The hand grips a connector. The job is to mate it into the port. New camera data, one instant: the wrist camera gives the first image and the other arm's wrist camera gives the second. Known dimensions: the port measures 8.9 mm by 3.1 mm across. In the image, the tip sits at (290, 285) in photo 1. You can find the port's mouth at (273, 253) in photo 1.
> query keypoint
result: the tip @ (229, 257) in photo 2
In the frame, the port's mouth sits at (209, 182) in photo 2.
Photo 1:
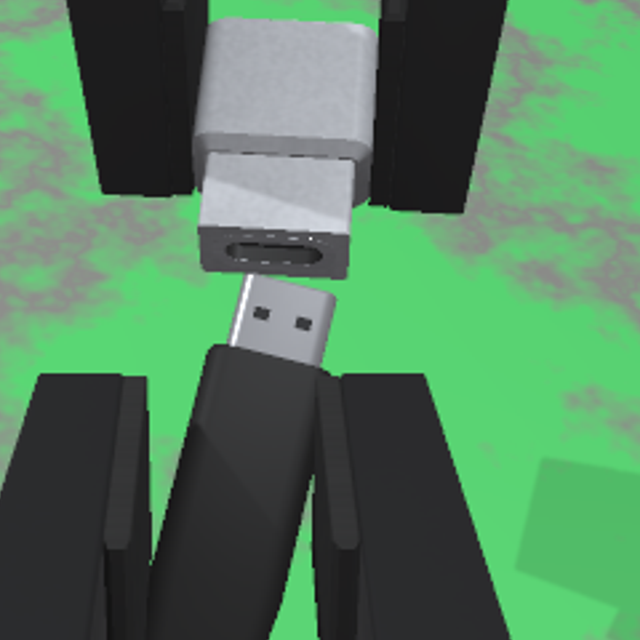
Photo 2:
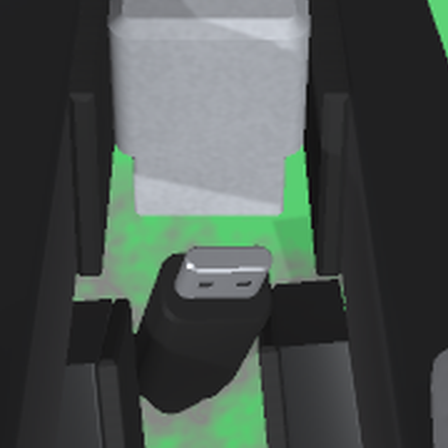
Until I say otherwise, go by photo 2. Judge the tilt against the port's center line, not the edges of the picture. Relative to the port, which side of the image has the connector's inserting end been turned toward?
Right
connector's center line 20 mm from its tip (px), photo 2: (195, 332)
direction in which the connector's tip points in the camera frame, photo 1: [0.24, -0.94, 0.24]
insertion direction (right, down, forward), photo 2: [0.00, -0.82, -0.57]
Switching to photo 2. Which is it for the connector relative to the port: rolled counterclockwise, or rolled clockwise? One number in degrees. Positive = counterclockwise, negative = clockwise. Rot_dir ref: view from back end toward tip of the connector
-6
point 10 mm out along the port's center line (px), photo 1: (265, 349)
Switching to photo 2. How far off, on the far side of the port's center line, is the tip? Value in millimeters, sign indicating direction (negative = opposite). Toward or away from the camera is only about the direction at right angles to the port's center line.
-4.0
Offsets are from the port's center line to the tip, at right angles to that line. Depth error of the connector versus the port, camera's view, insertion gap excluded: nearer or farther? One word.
nearer
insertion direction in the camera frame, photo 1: [0.09, -0.84, 0.53]
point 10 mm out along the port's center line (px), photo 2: (209, 252)
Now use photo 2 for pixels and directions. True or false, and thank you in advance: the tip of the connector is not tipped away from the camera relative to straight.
True
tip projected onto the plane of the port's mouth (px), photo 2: (230, 216)
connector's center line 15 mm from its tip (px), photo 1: (248, 454)
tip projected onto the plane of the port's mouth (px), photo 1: (295, 229)
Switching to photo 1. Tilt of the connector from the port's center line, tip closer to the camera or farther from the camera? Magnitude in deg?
17 degrees closer
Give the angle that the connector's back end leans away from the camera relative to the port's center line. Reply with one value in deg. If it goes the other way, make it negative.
17
